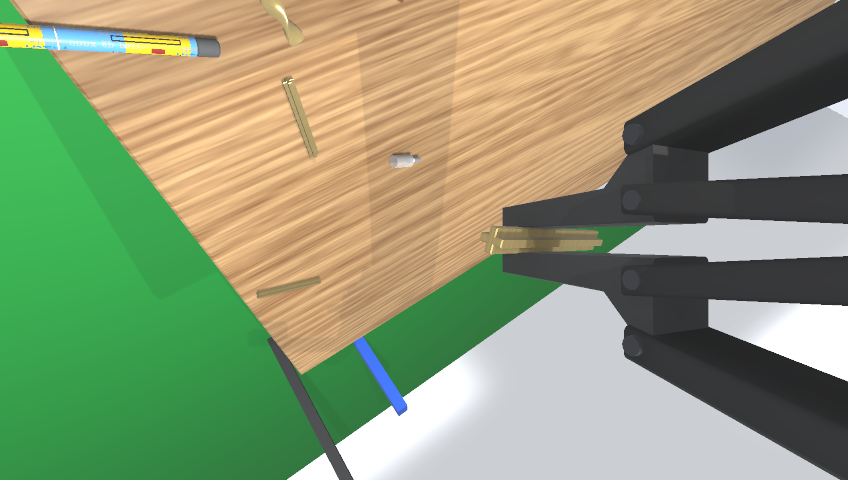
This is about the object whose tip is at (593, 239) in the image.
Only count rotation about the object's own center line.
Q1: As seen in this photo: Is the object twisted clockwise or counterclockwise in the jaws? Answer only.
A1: Clockwise
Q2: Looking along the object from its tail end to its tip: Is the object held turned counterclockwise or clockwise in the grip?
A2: Clockwise
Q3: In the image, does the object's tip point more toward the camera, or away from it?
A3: Away
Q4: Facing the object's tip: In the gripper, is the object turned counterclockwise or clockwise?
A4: Counterclockwise
